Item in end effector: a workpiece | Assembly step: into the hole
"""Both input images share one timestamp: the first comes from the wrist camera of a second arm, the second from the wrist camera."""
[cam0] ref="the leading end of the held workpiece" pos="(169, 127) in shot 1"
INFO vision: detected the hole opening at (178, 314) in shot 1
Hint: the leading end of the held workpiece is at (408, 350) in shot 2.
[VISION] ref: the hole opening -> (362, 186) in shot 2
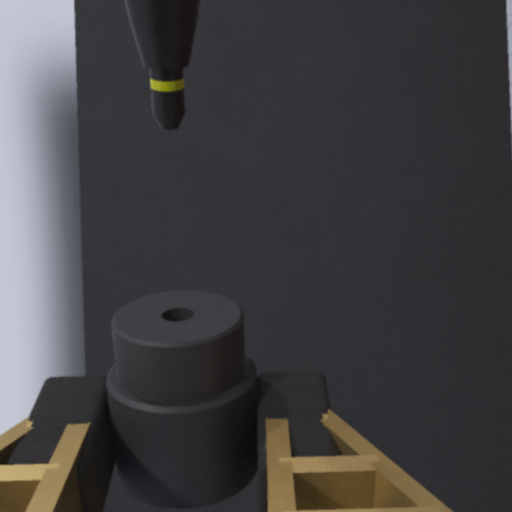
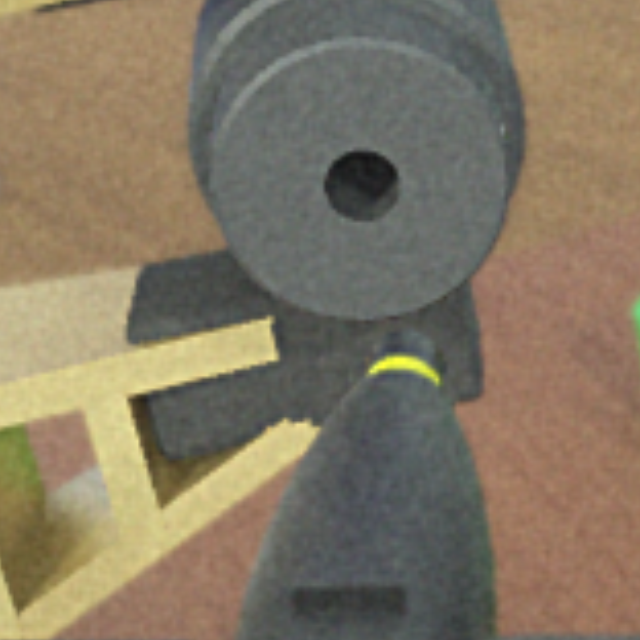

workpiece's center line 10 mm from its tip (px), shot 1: (164, 37)
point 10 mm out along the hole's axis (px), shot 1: (172, 241)
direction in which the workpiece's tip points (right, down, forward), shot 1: [-0.03, 0.85, 0.53]
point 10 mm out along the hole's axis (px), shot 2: (367, 249)
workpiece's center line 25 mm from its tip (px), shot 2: (371, 612)
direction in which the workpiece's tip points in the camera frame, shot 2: [-0.03, -0.49, 0.87]
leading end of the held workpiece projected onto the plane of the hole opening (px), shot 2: (390, 187)
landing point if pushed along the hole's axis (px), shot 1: (182, 309)
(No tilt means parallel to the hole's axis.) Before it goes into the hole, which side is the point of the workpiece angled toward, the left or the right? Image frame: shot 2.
It's angled toward the right.
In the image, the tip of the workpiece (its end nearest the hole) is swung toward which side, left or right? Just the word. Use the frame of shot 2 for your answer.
right
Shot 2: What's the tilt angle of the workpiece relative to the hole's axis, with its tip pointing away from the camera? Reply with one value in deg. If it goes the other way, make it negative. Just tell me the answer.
-2
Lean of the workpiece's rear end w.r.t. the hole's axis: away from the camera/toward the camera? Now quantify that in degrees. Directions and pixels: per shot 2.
away, 2 degrees
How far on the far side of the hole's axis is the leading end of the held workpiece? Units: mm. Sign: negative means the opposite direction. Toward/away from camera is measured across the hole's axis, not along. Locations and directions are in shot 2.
0.2
